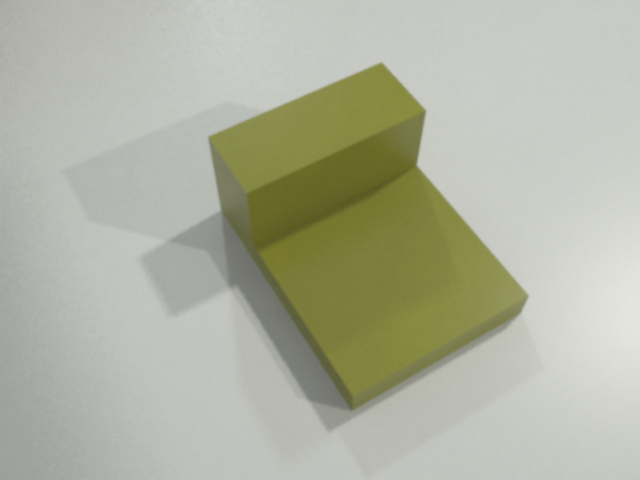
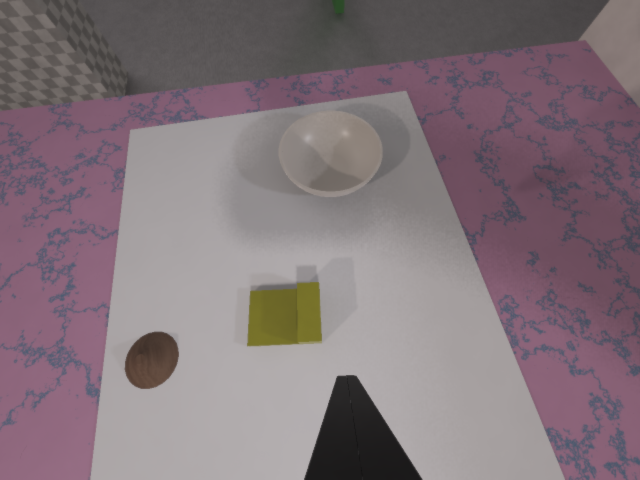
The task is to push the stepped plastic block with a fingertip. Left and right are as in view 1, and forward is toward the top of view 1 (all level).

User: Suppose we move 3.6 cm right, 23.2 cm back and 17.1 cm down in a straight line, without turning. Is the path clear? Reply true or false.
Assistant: true
